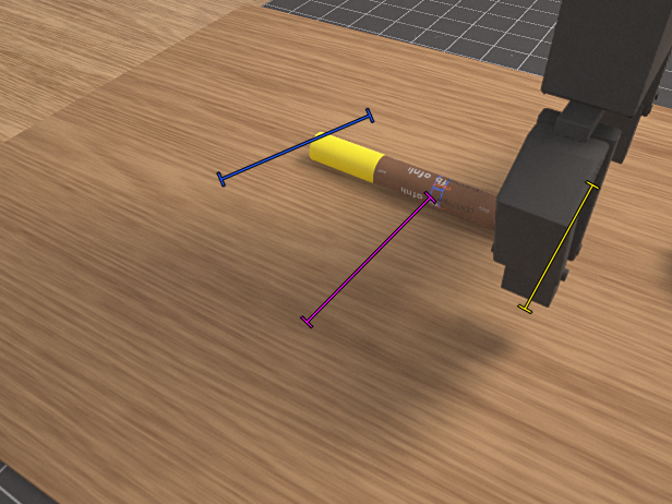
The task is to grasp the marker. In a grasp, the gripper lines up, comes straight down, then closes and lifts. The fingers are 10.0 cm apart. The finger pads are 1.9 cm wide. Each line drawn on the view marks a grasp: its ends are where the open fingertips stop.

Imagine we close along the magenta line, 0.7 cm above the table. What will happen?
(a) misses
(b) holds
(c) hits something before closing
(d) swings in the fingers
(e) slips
c
